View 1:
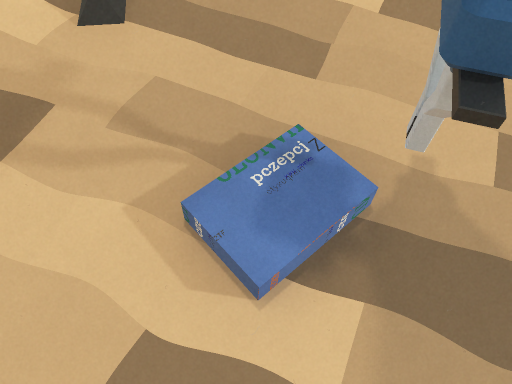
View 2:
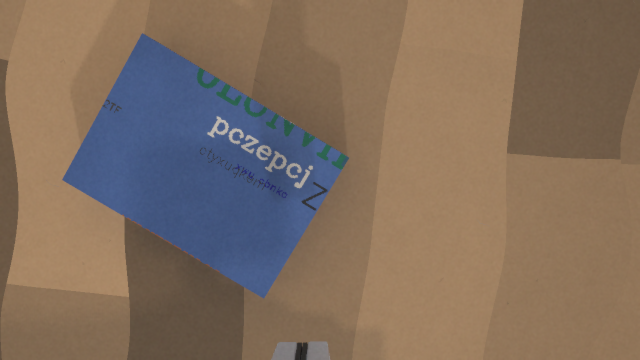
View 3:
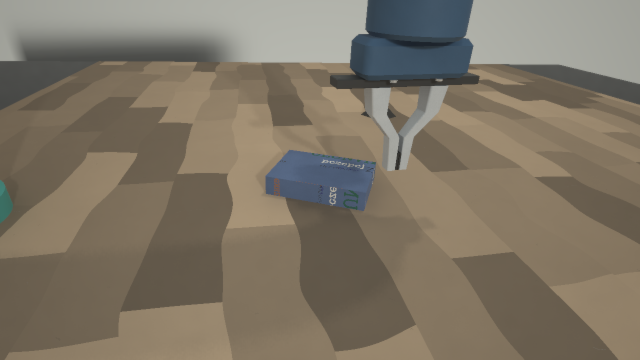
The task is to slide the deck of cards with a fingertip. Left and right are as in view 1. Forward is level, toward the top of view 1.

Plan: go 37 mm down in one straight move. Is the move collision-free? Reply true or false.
true
